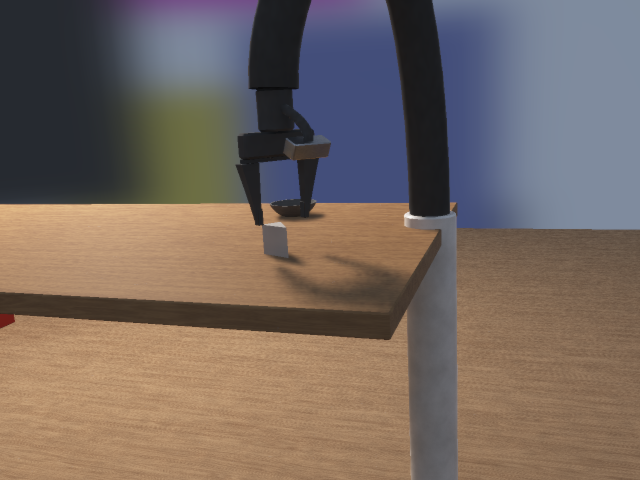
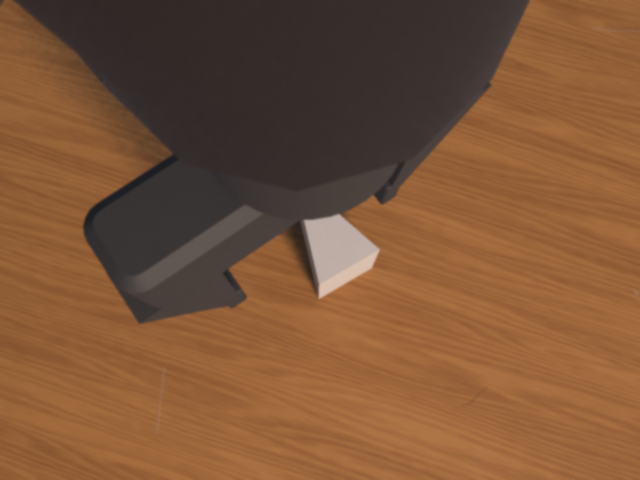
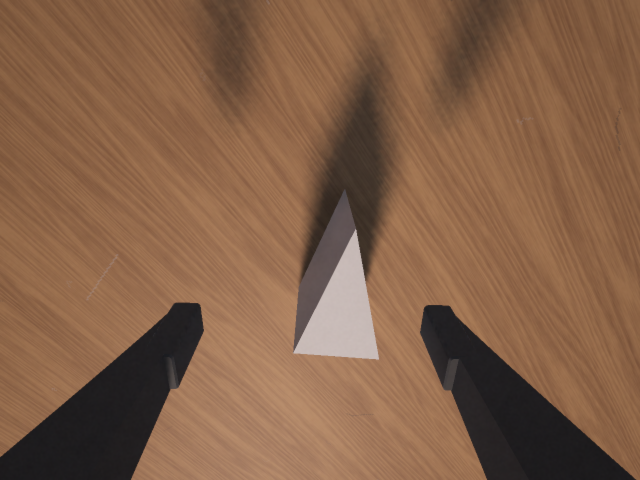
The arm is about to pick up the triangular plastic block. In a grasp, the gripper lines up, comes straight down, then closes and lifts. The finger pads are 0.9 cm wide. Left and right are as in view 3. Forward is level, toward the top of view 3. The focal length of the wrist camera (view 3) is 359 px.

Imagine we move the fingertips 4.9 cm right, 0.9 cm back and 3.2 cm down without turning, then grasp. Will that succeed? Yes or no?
No

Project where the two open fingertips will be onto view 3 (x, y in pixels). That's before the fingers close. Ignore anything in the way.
[345, 288] and [514, 290]

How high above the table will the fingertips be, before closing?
1.7 cm

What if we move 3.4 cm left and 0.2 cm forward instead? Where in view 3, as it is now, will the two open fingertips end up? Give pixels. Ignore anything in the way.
[94, 314] and [316, 316]

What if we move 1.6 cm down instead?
[215, 291] and [409, 293]

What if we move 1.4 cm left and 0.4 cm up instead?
[153, 326] and [381, 328]

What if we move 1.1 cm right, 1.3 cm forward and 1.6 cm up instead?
[219, 312] and [482, 315]

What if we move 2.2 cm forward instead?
[193, 256] and [429, 259]
